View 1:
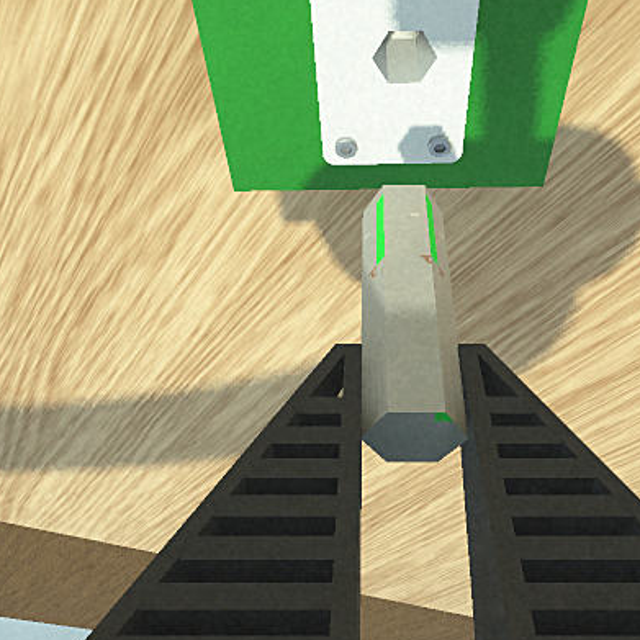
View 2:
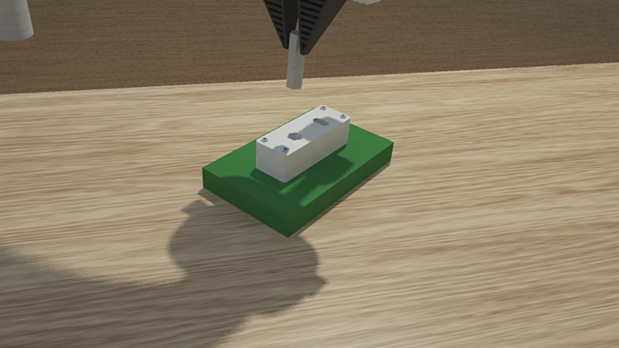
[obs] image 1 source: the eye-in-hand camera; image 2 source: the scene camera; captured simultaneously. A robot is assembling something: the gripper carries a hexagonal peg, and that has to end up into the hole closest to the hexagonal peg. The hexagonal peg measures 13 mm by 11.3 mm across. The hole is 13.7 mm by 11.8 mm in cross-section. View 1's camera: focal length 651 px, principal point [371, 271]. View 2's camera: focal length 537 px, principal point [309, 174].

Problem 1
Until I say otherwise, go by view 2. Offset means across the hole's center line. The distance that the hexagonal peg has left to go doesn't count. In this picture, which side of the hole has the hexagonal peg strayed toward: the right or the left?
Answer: It has strayed toward the left.
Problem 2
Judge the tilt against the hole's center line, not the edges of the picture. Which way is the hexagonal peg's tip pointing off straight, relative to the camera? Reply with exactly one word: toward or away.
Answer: toward
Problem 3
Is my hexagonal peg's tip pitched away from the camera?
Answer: No.
